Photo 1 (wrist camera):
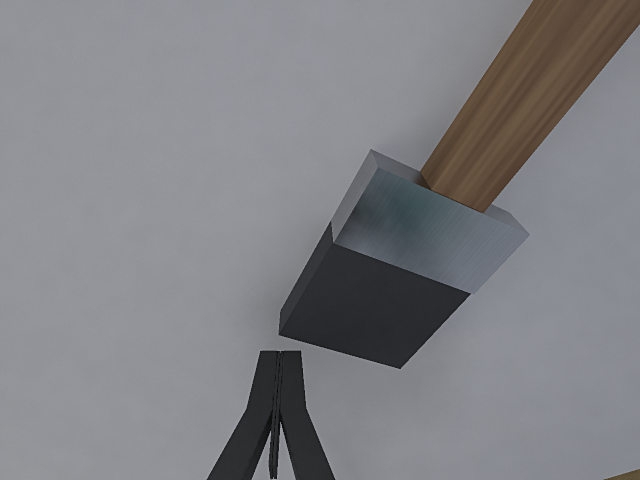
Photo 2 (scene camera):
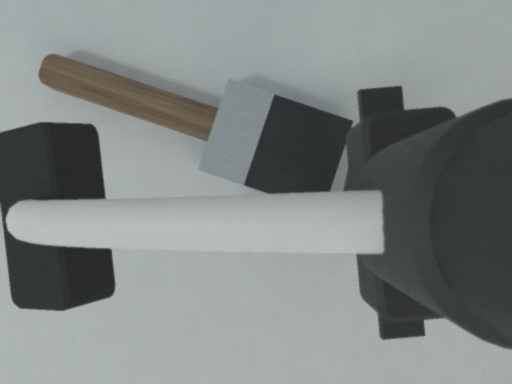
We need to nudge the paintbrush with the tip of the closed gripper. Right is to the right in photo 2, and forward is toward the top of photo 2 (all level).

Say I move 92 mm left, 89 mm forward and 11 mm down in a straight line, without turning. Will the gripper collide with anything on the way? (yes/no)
yes
